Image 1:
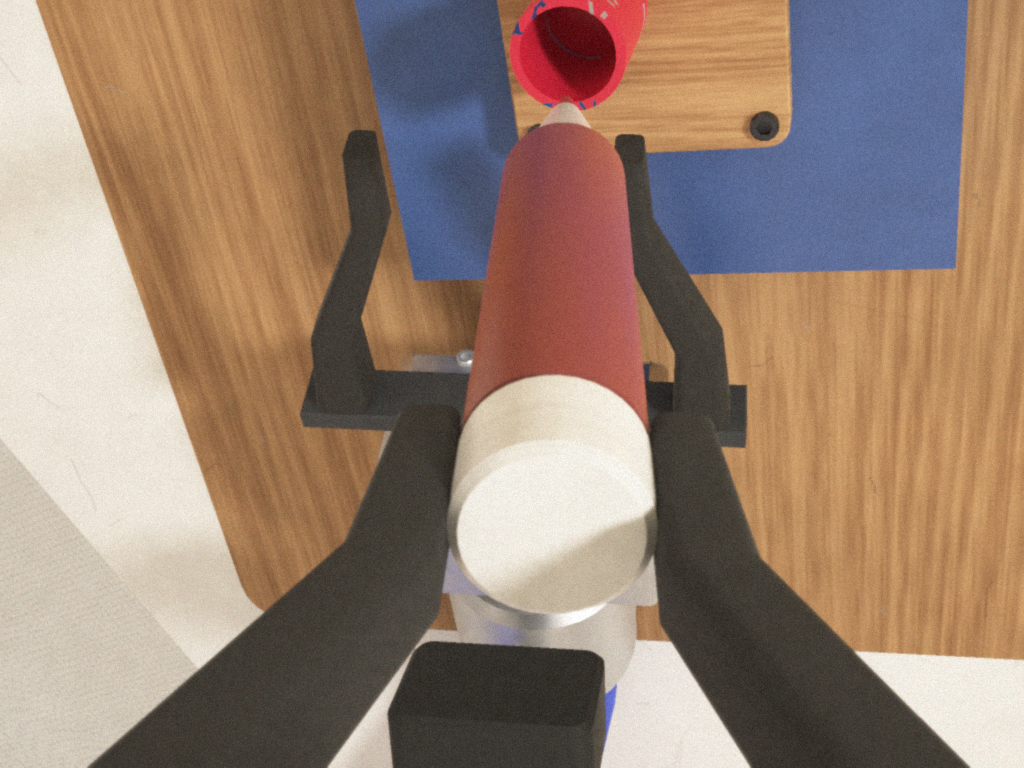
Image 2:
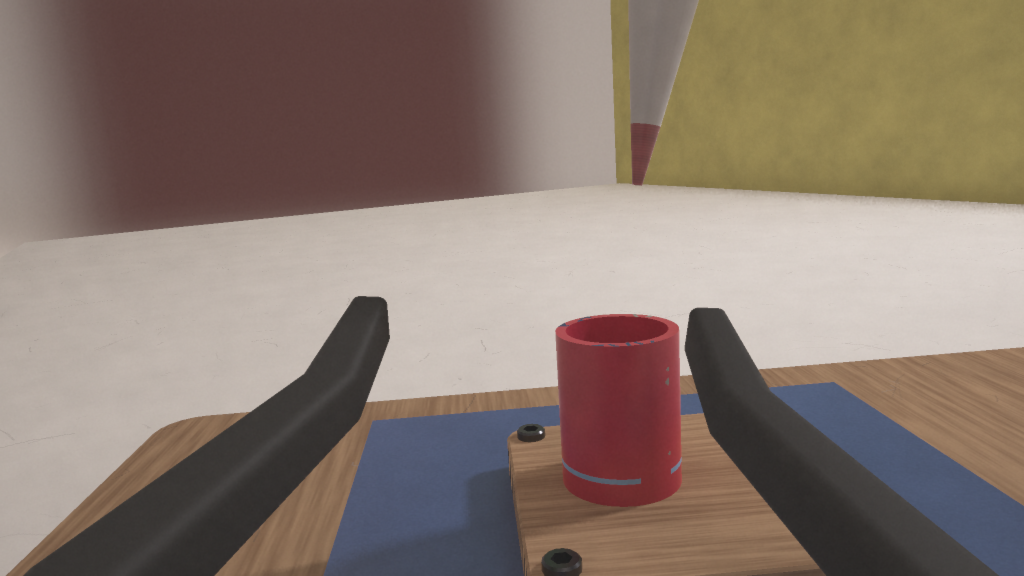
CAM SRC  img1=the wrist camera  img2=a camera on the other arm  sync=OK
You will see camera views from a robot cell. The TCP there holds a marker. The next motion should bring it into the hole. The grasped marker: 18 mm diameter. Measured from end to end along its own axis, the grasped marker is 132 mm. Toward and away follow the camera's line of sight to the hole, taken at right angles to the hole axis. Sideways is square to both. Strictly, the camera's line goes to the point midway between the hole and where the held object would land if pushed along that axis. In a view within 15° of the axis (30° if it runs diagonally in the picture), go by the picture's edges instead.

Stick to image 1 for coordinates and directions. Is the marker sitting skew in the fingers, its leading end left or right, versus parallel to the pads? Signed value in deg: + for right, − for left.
0
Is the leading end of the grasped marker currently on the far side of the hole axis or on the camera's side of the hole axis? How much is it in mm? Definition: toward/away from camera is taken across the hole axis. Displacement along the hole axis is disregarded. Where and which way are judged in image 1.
camera's side, 3 mm
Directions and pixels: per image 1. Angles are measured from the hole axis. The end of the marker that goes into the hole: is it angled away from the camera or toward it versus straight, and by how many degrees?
Away from the camera, 10°
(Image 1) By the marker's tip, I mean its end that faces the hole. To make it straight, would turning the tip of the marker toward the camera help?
Yes
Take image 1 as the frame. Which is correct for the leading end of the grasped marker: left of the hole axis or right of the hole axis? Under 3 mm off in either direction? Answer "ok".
right
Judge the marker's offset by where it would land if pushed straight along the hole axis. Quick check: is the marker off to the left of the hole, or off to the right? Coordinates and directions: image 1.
It's off to the right.
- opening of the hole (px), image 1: (567, 55)
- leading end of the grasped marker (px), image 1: (566, 100)
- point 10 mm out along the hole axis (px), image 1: (557, 73)
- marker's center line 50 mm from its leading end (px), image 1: (562, 199)
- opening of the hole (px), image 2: (616, 328)
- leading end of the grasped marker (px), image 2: (637, 185)
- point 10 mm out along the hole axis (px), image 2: (614, 276)
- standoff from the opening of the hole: 26 mm
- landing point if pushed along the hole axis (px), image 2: (641, 325)
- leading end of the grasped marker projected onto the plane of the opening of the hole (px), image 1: (591, 49)
